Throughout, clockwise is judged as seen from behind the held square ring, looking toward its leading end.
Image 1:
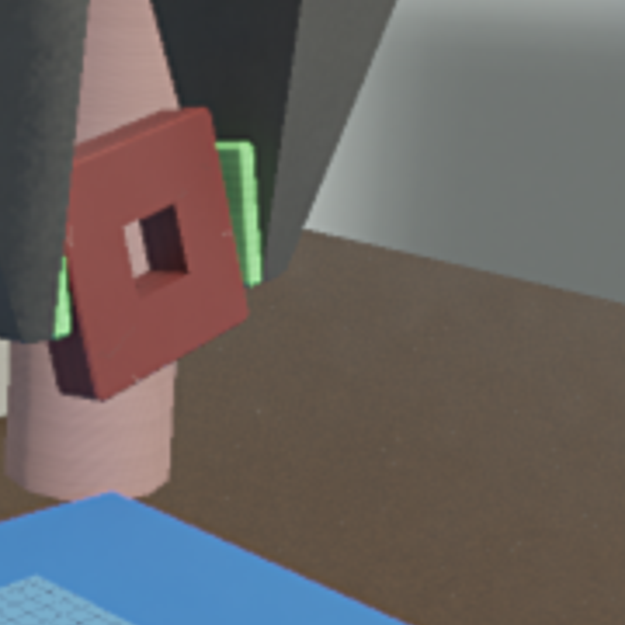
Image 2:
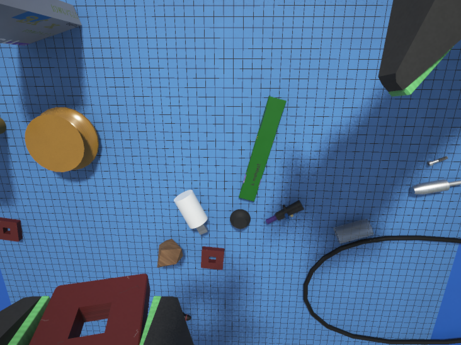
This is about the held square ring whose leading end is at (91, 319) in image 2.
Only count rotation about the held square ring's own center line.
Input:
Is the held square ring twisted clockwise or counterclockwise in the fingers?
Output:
clockwise
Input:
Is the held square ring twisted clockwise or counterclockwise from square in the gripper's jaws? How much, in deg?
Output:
clockwise, 10 degrees
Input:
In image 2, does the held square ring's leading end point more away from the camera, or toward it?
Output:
toward
